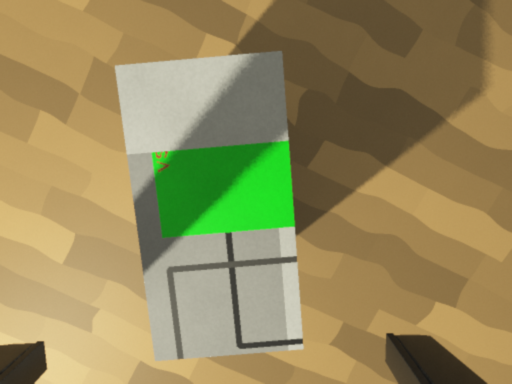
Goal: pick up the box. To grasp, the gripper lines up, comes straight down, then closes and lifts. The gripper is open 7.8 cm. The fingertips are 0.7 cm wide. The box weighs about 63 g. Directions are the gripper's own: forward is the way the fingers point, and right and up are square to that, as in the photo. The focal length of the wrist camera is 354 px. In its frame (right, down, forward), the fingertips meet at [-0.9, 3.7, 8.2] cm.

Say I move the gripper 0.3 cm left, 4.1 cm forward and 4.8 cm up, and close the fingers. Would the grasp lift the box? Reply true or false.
true

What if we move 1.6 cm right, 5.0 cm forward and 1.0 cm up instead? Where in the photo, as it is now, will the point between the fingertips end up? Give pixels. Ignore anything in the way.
[274, 245]

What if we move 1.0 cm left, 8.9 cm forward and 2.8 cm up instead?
[212, 185]

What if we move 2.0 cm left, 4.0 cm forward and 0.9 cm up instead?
[169, 257]
